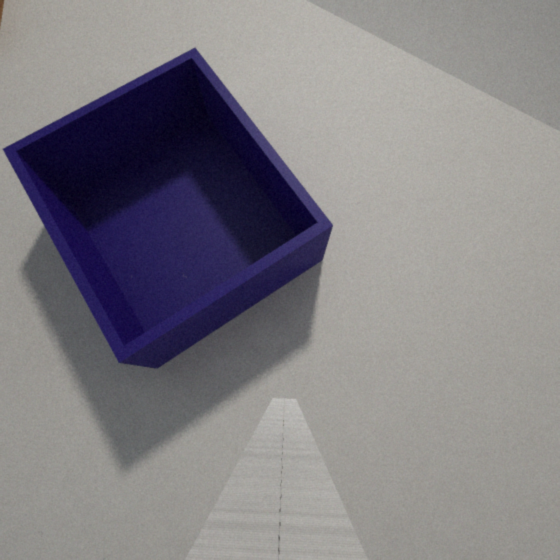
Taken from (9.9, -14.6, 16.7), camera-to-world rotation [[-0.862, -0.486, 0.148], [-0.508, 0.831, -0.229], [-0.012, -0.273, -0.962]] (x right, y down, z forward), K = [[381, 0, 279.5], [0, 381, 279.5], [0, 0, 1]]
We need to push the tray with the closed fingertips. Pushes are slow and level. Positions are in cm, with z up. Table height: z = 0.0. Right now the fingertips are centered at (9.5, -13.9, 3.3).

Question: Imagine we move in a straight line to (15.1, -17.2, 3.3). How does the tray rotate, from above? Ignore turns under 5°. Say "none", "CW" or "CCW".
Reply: none

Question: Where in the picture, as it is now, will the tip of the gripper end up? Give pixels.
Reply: (198, 251)

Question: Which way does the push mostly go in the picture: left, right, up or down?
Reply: up

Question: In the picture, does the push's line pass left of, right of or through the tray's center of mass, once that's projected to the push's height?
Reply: Through it
